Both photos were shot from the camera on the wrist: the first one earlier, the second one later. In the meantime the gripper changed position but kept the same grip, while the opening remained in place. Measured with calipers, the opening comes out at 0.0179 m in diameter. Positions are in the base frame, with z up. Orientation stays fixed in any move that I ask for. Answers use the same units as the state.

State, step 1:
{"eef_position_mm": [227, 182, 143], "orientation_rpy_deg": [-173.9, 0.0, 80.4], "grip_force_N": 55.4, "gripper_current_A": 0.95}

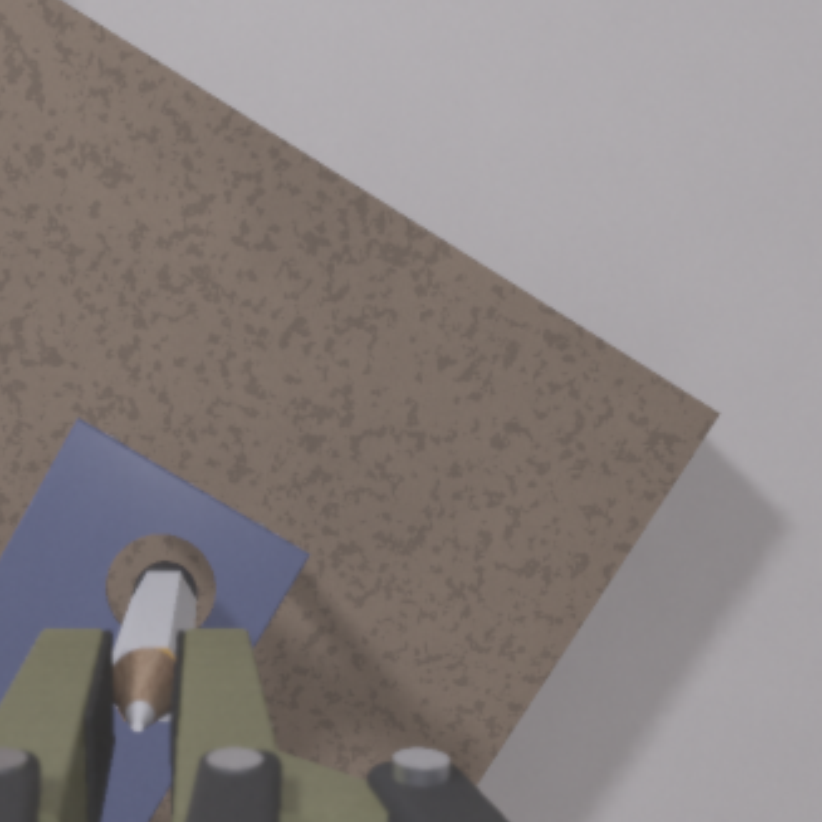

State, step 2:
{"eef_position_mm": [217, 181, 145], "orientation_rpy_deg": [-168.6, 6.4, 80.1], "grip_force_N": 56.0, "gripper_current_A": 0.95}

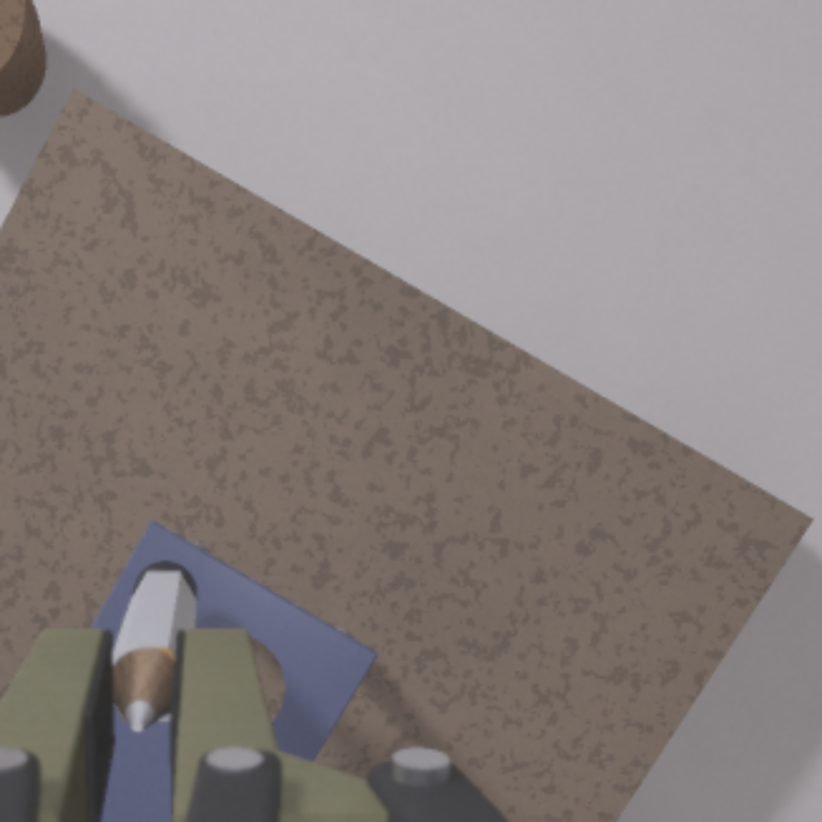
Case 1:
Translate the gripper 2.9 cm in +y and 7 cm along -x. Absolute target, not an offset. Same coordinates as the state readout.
[147, 210, 145]

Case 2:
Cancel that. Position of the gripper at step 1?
[227, 182, 143]
